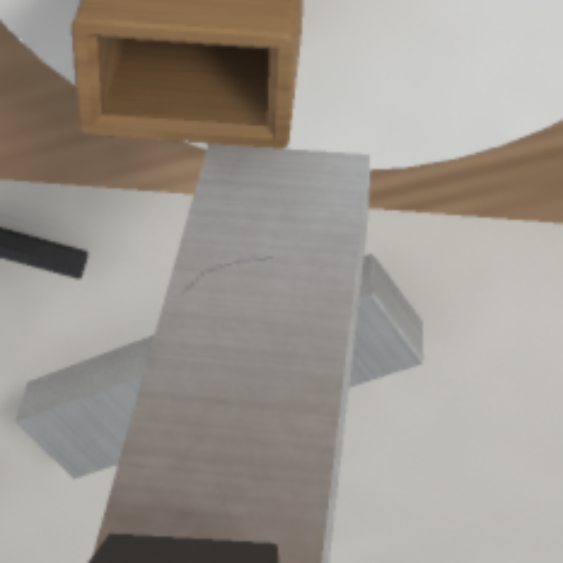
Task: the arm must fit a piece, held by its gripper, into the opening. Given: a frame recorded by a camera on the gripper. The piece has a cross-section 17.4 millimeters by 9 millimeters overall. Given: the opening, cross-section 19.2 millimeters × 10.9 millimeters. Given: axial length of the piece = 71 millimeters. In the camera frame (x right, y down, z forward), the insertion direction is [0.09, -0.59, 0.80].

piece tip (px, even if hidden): [289, 178]
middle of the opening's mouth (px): [182, 87]
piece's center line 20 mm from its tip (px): [263, 311]
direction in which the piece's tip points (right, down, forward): [0.14, -0.58, 0.80]
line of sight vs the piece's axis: 41°
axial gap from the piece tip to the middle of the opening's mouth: 8.3 mm
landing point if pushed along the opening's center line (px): [294, 131]
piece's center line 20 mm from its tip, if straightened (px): [274, 313]

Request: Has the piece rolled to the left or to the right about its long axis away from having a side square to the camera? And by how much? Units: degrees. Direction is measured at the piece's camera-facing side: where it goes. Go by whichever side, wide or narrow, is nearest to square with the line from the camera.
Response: left, 9°

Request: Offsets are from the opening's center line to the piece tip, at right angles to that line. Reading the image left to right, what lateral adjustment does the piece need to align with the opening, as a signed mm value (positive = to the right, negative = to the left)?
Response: -13.4 mm

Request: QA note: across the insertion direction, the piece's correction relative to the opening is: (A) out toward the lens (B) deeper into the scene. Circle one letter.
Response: A

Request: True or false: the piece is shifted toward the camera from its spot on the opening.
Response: False
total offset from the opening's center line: 13.8 mm
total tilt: 3°
